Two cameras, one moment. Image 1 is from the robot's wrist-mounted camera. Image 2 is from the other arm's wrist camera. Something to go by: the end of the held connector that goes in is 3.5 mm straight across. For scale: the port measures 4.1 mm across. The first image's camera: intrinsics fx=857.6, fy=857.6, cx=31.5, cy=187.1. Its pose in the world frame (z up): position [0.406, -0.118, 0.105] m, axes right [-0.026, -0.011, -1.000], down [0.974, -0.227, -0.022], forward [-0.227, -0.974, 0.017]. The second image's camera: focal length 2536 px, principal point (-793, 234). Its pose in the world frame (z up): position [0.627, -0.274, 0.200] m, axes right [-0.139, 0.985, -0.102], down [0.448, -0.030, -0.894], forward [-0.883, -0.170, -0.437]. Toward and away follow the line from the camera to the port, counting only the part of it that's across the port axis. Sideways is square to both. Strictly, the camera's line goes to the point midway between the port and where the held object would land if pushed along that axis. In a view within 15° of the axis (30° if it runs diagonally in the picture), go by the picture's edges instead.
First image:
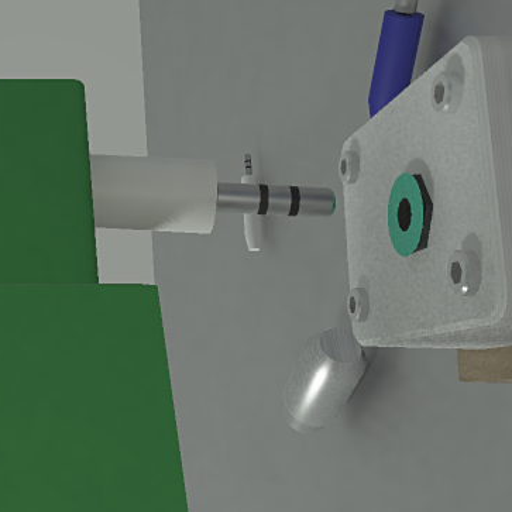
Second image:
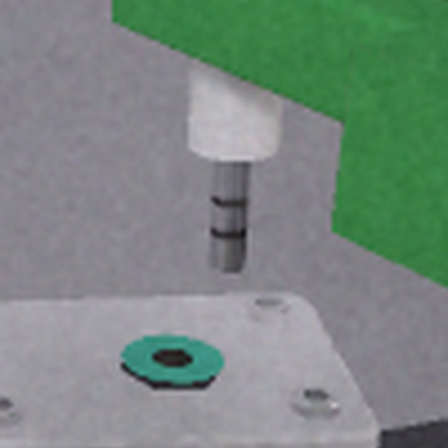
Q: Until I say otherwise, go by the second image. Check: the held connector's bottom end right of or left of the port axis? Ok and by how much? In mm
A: Right, 4.5 mm
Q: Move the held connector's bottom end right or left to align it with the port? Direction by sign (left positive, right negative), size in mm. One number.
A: 4.5
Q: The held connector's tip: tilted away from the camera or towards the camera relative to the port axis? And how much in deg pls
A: Towards, 2 deg
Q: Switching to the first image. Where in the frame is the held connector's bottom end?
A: (332, 203)
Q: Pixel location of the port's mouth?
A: (404, 214)
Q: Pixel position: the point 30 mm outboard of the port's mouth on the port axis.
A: (155, 209)
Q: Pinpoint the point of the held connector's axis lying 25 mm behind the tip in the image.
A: (115, 191)
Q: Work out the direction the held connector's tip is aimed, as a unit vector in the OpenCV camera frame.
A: [1.00, 0.05, -0.04]
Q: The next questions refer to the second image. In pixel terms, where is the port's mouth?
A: (172, 358)
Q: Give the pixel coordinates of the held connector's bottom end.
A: (226, 270)
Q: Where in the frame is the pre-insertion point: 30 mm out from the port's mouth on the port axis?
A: (192, 95)
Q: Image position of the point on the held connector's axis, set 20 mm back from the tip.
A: (236, 89)
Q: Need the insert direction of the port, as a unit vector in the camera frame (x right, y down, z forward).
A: [0.10, 0.89, 0.44]
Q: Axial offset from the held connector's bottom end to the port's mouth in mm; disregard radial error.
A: 10.2 mm
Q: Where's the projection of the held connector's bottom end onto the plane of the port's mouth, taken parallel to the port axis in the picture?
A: (219, 356)
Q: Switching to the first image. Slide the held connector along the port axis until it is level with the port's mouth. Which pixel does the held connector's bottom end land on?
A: (421, 205)
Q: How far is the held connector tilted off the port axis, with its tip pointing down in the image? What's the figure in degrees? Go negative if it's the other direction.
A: 2
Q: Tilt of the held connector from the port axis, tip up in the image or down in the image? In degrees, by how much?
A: Down, 2 deg
